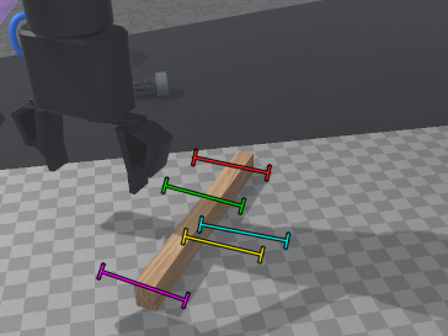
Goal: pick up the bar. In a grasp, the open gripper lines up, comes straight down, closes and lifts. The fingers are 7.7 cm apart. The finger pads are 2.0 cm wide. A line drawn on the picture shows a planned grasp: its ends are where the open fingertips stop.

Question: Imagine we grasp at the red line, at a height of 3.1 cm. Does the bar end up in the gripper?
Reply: No.
